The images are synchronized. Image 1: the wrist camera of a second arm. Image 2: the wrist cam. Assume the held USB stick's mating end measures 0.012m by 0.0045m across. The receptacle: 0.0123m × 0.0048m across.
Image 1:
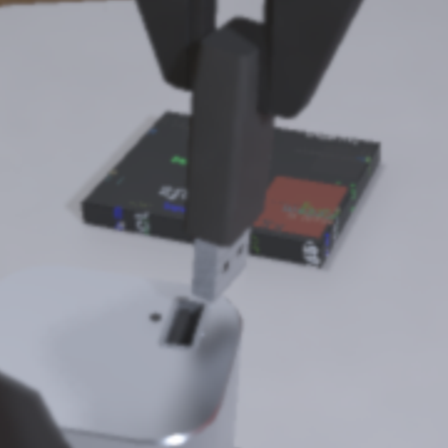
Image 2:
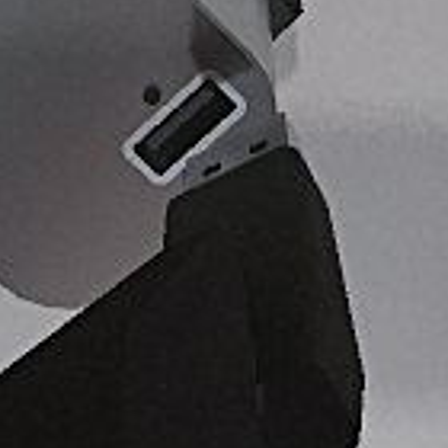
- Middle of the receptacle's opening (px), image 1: [185, 322]
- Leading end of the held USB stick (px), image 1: [218, 281]
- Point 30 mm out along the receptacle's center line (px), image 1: [188, 169]
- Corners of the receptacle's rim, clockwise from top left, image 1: [179, 299], [206, 303], [191, 347], [163, 343]
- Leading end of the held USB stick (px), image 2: [243, 151]
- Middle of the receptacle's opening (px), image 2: [184, 127]
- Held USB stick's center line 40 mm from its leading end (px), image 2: [259, 402]
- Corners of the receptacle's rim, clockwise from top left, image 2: [130, 148], [209, 76], [238, 106], [160, 177]
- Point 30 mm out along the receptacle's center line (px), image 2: [165, 268]
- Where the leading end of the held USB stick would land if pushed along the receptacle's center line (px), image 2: [243, 128]
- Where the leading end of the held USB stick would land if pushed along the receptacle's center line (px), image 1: [217, 310]
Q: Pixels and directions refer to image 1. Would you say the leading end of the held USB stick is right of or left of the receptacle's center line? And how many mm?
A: Right, 5 mm
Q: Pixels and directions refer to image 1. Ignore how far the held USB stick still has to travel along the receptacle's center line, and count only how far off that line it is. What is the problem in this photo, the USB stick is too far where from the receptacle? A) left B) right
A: B
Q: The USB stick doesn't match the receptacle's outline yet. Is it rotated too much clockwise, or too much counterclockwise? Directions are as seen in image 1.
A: It's rotated too much clockwise.
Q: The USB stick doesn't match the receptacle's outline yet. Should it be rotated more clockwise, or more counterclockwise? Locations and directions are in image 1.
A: It should be rotated more counterclockwise.
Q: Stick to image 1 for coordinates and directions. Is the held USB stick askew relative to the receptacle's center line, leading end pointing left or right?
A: Left
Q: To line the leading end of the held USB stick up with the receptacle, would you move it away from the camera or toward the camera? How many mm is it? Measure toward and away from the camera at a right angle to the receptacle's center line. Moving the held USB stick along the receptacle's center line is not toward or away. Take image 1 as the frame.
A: Toward, 4 mm
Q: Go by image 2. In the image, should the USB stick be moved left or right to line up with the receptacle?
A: Left
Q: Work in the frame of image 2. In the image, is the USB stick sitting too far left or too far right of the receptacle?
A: Right
